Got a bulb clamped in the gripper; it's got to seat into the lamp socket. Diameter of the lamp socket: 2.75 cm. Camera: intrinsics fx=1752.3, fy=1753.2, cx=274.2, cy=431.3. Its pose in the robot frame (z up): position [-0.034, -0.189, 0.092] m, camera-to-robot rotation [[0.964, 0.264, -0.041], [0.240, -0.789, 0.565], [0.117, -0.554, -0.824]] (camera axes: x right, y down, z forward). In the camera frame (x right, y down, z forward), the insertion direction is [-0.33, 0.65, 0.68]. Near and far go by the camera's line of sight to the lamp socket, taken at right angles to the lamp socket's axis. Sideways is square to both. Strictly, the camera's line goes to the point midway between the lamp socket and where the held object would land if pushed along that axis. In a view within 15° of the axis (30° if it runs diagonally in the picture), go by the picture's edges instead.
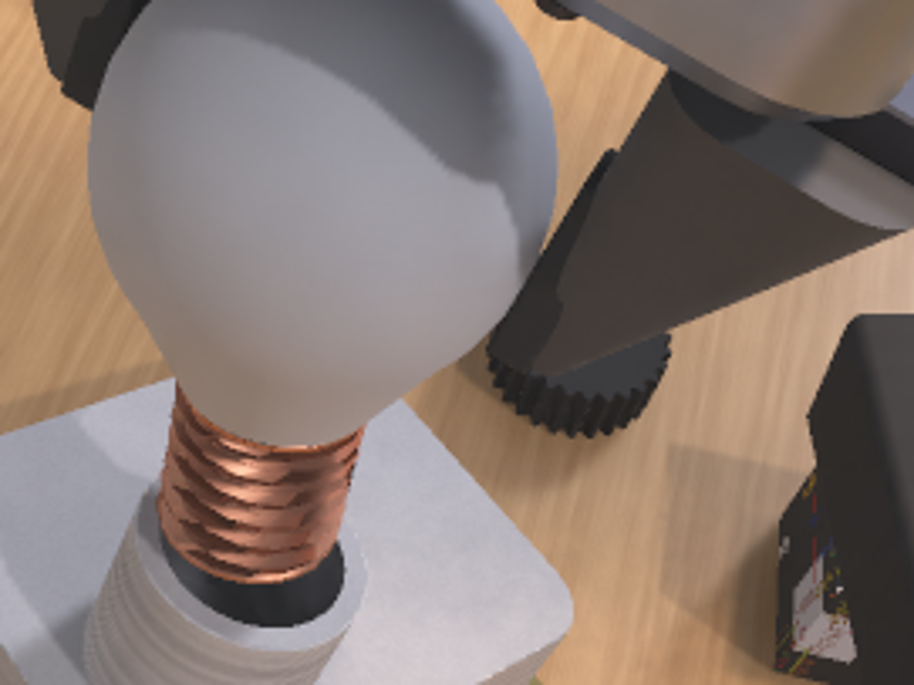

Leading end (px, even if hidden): (246, 521)
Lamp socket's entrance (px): (253, 547)
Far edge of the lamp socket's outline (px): (284, 486)
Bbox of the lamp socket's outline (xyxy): [159, 472, 344, 628]
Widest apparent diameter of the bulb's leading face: 169 px
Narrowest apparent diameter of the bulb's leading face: 117 px
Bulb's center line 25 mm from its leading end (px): (275, 384)
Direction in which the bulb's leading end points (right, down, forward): [-0.16, 0.74, 0.65]
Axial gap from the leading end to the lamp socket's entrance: 3.9 mm
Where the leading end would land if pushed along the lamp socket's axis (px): (237, 538)

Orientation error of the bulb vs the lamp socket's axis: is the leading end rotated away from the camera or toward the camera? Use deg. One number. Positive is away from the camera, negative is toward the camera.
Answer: -0.9

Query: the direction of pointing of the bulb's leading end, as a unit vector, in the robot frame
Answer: [0.01, -0.25, -0.97]

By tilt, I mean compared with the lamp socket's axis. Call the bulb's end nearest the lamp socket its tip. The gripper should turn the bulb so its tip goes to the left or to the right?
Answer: So the tip goes to the left.

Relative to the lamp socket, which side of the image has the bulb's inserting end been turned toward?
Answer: Right

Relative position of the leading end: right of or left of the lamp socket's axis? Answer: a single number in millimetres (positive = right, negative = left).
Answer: -2.6

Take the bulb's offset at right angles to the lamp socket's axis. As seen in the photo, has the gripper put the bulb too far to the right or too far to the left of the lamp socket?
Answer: It has put it too far to the left.

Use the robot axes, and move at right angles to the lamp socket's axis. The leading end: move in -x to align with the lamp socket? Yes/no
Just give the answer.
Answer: No

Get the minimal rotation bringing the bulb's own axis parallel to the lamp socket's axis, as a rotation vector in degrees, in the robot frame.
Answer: [2, 10, -3]
